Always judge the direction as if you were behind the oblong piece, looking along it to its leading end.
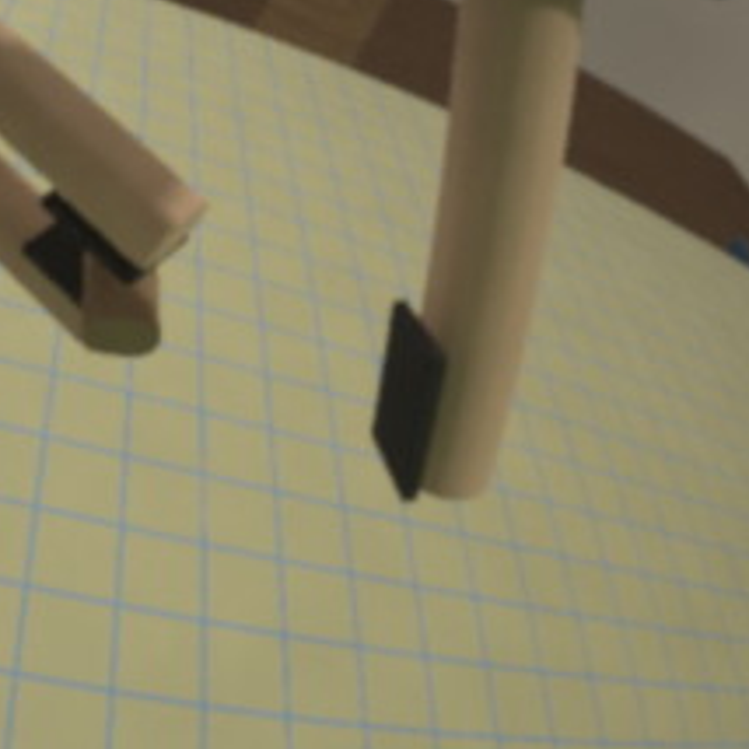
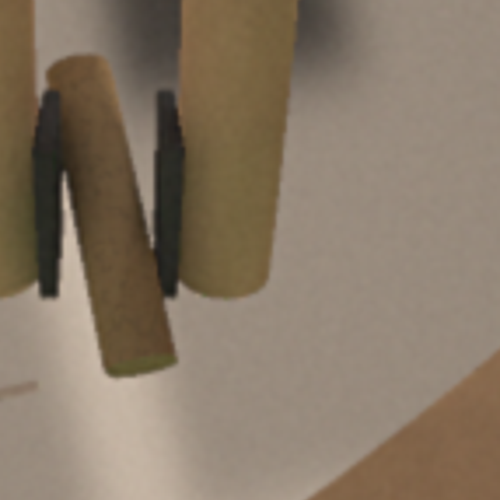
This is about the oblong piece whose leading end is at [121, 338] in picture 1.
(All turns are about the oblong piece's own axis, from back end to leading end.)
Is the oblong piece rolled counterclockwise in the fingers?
no
